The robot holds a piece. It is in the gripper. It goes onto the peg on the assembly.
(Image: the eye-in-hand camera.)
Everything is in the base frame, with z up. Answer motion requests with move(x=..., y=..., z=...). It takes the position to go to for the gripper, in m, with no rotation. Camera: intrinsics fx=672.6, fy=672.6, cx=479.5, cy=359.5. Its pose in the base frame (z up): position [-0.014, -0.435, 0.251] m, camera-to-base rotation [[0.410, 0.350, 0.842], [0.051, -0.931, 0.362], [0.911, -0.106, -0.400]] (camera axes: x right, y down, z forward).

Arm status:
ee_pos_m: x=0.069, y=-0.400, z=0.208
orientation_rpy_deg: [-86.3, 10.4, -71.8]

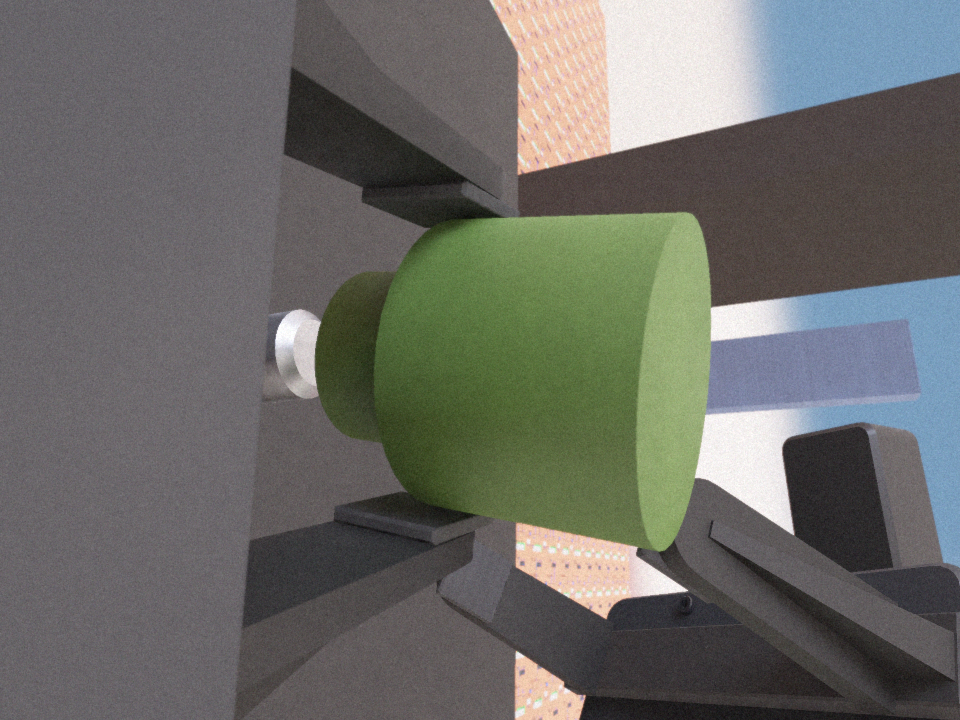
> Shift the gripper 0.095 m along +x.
move(x=0.164, y=-0.400, z=0.208)
